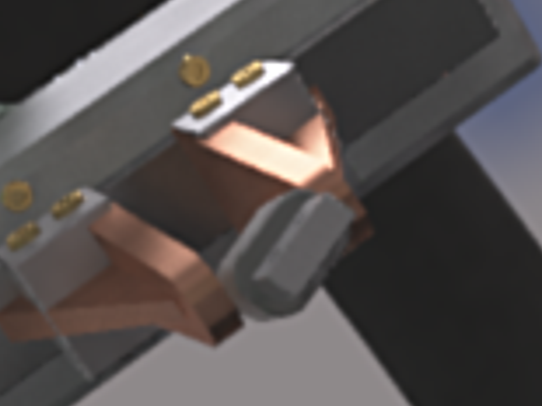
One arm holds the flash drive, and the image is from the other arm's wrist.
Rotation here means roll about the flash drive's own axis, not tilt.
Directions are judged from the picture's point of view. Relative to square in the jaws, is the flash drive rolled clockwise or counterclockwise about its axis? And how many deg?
counterclockwise, 18°
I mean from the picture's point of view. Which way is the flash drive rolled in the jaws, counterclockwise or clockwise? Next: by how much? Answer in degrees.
counterclockwise, 18°
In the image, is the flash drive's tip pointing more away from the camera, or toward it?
toward
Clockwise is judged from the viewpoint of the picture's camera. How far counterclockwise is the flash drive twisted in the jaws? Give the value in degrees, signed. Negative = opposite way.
18
